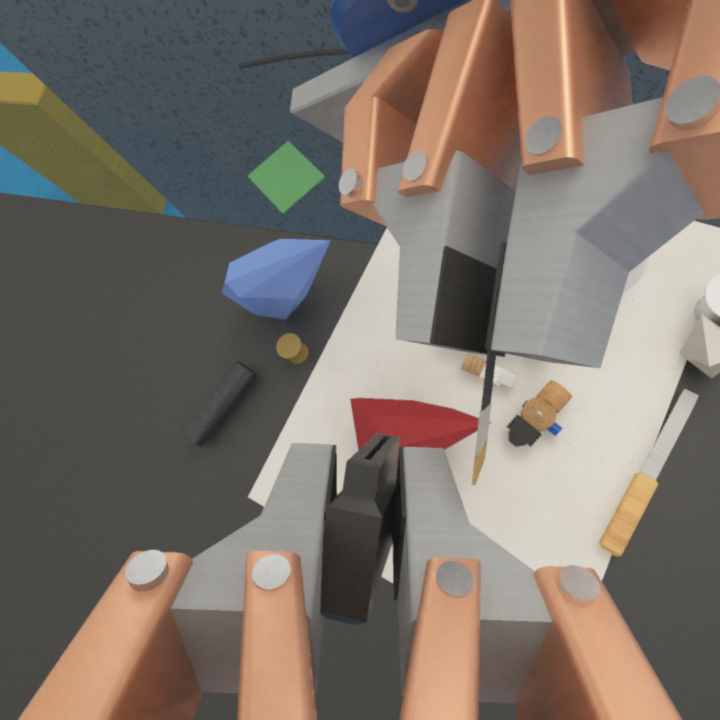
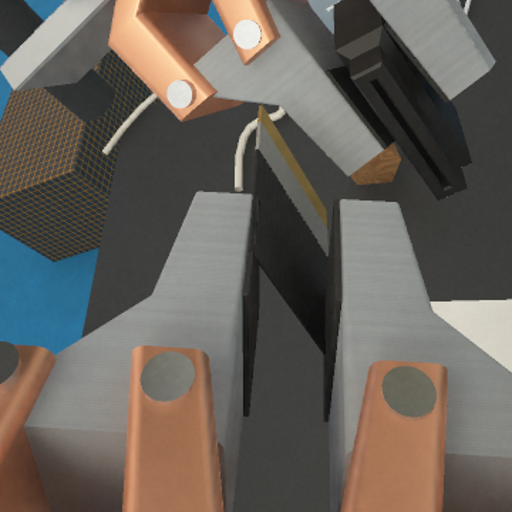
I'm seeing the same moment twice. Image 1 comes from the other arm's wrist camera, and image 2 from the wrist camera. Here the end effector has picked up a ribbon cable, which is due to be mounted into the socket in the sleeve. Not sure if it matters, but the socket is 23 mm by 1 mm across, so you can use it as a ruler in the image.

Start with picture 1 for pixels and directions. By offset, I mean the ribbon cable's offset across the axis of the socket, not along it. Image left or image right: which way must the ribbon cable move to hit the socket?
Image left
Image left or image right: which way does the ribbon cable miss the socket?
Image right
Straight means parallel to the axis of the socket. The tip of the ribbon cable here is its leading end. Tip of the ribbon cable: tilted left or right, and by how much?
Right by 2°
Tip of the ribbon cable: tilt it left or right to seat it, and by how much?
Left by 2°
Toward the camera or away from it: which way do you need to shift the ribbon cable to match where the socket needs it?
Away
